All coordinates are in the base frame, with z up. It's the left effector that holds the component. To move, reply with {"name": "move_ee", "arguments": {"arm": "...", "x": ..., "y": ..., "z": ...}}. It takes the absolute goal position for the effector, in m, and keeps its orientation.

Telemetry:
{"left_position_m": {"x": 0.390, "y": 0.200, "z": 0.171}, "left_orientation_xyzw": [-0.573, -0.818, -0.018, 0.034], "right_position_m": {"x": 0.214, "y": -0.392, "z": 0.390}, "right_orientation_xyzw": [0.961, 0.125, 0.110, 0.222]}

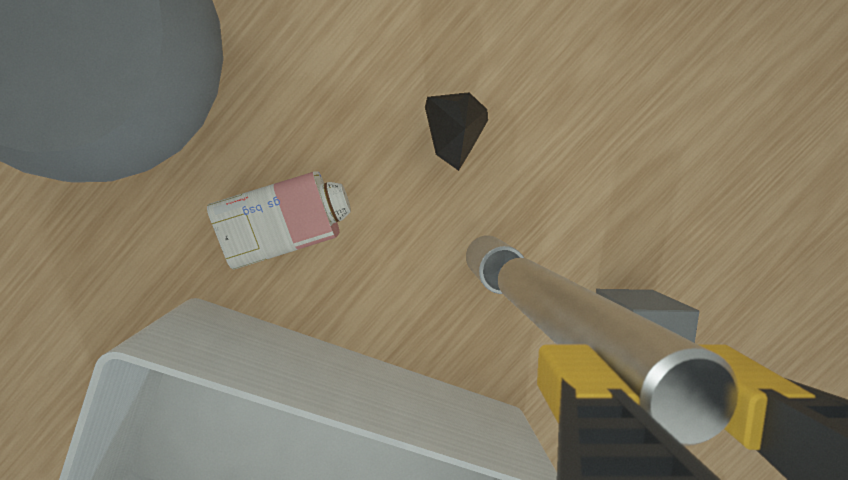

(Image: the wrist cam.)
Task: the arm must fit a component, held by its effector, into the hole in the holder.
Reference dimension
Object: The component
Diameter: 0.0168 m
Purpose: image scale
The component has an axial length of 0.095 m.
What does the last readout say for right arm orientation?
[0.961, 0.125, 0.110, 0.222]

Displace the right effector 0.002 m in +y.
{"name": "move_ee", "arguments": {"arm": "right", "x": 0.214, "y": -0.390, "z": 0.390}}
